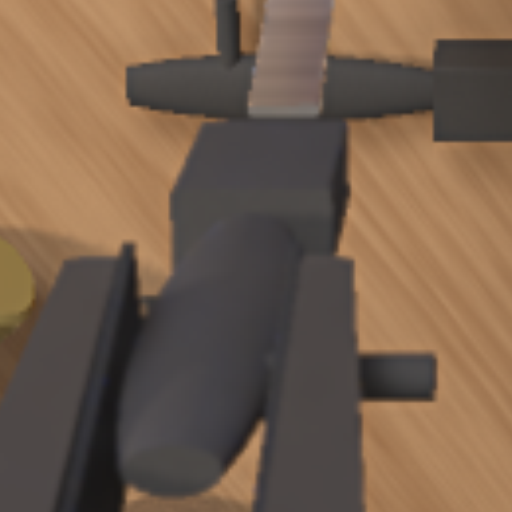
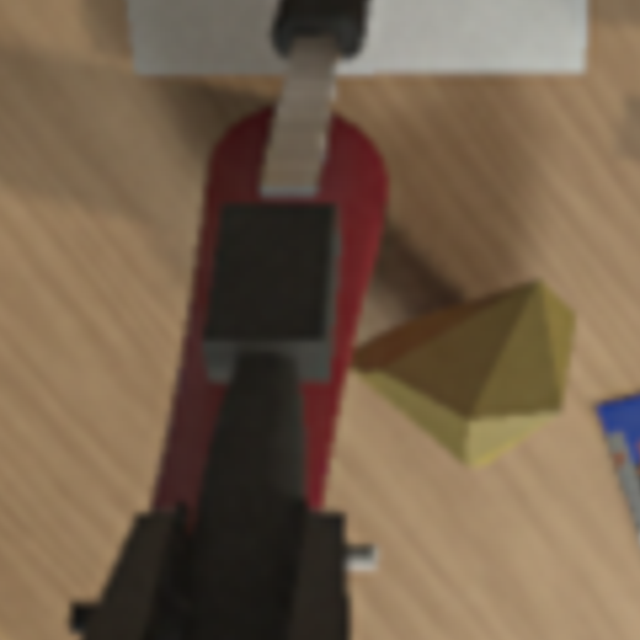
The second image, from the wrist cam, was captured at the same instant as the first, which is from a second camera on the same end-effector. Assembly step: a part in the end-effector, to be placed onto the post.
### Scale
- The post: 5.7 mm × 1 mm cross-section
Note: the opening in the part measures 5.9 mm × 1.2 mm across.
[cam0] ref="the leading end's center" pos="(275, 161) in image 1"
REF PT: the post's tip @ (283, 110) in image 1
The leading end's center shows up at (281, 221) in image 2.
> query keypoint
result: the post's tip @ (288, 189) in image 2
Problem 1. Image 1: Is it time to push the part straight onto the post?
Not yet. Tilt the part's back end 3° to the right and 20° away from the viewer, pivoting on its leading end. Then push it straight on.

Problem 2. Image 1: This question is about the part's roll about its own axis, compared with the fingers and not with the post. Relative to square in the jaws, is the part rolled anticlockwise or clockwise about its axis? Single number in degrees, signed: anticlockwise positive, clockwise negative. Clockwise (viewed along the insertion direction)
0

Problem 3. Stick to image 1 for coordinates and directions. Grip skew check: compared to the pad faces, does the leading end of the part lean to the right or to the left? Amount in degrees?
0°
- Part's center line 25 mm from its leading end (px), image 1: (237, 277)
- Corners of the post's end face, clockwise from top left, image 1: (247, 105), (319, 105), (320, 115), (248, 115)
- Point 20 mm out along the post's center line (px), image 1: (257, 279)
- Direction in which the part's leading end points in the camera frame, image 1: [-0.01, -0.14, 0.99]
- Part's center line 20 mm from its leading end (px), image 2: (263, 393)
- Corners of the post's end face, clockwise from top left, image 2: (259, 185), (315, 185), (316, 193), (260, 194)
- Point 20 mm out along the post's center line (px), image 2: (266, 299)
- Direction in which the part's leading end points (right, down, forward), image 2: [0.01, -0.75, 0.66]
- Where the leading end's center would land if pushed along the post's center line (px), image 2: (288, 189)
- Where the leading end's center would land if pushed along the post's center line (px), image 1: (283, 111)
